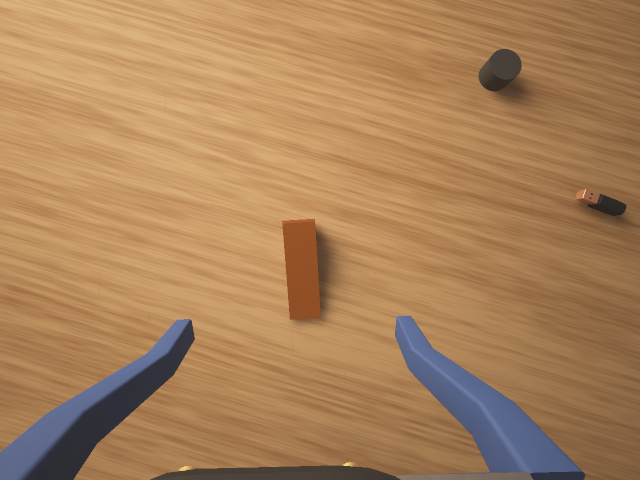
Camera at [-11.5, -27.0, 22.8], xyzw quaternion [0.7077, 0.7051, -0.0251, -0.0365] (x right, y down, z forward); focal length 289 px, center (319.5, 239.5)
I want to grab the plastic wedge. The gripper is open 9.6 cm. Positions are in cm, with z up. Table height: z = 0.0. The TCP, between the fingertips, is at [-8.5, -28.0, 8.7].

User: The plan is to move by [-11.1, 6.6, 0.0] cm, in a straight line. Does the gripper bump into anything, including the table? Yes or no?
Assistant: No

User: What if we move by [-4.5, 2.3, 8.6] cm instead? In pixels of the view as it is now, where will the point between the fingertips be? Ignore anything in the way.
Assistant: [381, 184]

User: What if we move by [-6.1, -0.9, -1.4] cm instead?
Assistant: [281, 207]
